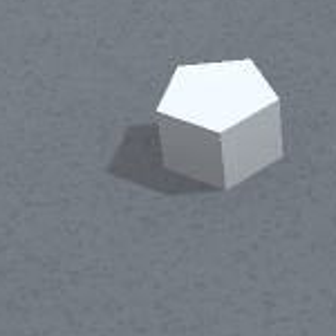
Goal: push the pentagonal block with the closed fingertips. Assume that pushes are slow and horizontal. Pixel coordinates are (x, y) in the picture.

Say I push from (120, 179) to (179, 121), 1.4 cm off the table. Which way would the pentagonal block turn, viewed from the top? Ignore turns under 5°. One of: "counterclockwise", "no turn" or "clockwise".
clockwise
